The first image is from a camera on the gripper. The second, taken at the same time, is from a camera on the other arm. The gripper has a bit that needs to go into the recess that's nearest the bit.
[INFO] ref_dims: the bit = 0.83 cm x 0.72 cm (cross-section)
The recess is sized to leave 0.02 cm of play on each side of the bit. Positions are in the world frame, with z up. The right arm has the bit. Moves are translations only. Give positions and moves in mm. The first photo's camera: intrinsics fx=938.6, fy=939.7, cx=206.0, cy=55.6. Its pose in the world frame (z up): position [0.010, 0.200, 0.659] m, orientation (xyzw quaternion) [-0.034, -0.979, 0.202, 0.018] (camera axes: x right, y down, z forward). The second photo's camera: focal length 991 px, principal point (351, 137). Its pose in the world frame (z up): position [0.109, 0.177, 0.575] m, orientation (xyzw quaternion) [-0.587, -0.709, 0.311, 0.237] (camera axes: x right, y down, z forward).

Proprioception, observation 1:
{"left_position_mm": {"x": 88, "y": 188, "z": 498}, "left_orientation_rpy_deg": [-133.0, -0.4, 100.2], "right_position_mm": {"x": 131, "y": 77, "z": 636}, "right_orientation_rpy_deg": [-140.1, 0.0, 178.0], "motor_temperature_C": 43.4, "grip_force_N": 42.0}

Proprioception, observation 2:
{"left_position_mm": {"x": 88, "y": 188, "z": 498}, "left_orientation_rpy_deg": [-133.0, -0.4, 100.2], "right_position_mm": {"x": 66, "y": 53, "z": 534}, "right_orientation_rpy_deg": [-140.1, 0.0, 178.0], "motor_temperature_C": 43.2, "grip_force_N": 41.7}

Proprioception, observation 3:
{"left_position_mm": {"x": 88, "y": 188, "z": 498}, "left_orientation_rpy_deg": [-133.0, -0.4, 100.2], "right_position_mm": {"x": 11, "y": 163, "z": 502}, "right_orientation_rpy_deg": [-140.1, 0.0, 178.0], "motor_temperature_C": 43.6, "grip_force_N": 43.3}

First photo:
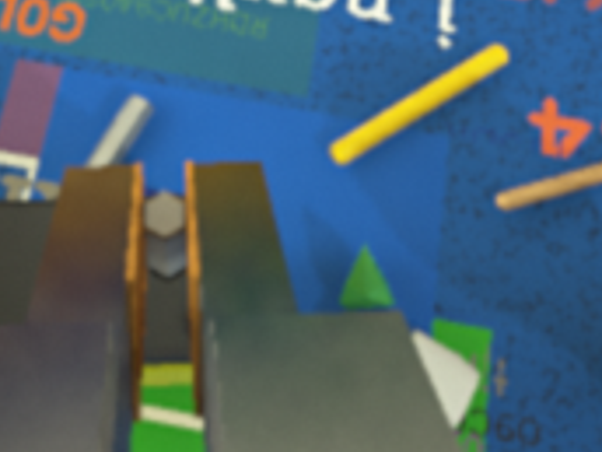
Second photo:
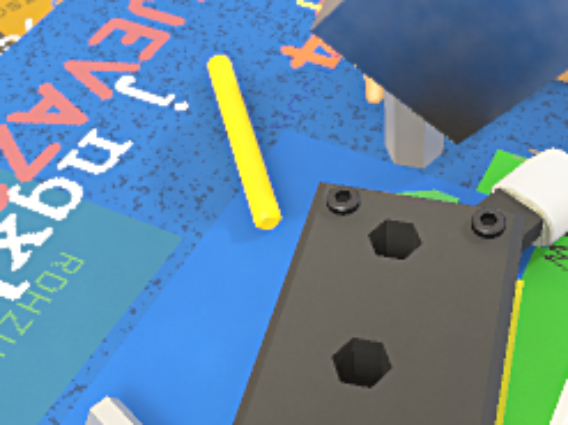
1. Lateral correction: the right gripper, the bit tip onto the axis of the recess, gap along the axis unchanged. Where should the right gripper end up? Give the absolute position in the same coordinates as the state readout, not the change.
{"x": 11, "y": 160, "z": 502}

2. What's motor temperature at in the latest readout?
43.6 C
